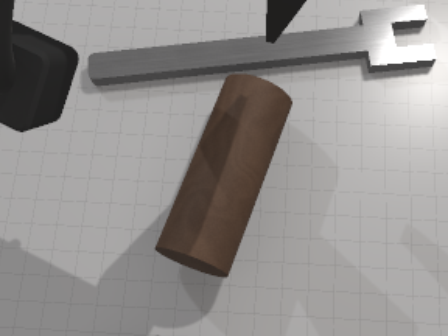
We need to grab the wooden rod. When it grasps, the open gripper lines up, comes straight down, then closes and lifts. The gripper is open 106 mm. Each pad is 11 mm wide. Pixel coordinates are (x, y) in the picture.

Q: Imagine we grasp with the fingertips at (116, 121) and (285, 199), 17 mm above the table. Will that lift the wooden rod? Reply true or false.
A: true
